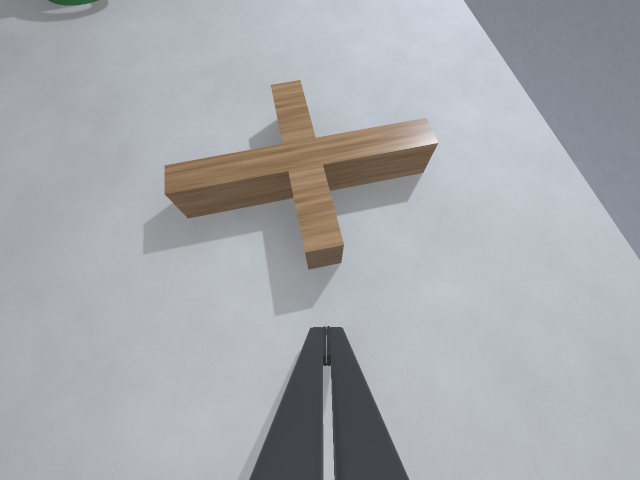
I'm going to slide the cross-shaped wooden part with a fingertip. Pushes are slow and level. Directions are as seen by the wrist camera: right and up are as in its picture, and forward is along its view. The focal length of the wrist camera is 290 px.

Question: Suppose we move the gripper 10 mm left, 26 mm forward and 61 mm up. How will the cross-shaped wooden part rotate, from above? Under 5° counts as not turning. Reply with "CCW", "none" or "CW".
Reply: none

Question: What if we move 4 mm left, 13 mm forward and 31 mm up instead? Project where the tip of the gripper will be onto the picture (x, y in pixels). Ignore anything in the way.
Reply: (317, 267)

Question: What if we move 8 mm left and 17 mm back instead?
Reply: (309, 342)

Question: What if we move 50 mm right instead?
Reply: (426, 330)
